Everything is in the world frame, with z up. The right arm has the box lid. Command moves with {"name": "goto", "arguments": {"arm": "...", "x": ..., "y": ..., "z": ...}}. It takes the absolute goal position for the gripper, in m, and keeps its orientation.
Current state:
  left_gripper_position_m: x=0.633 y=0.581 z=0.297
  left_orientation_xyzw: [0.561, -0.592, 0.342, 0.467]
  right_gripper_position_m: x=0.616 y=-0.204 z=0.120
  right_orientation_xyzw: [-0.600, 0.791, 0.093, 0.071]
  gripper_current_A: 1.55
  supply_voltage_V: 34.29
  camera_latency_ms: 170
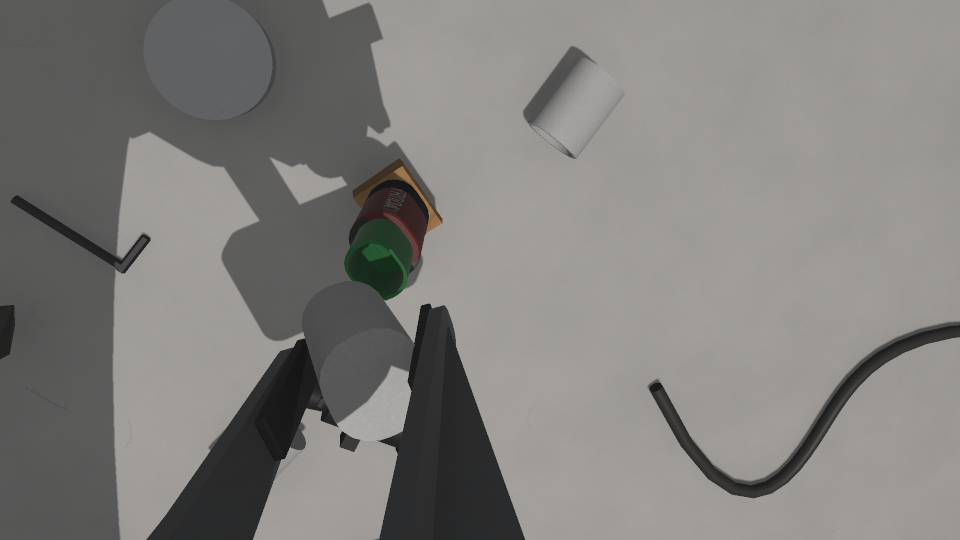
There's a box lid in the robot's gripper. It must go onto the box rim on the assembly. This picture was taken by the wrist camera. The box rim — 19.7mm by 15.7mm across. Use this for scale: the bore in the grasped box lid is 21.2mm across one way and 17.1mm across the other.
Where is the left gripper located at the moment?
x=0.633 y=0.581 z=0.297

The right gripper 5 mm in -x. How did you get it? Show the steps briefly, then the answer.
Now at x=0.616 y=-0.204 z=0.120
Move by x=-0.005 y=0.000 z=0.000
x: 0.616 - 0.005 = 0.611
y: -0.204 + 0.000 = -0.204
z: 0.120 + 0.000 = 0.120
Answer: {"name": "goto", "arguments": {"arm": "right", "x": 0.611, "y": -0.204, "z": 0.120}}
